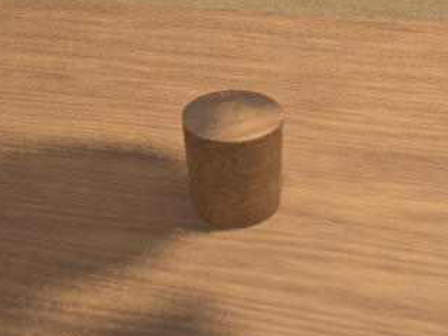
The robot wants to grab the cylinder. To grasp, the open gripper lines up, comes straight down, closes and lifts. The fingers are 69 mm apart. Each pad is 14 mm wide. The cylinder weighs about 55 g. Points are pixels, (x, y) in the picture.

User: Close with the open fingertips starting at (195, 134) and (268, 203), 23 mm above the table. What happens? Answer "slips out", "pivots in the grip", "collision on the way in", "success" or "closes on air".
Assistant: success
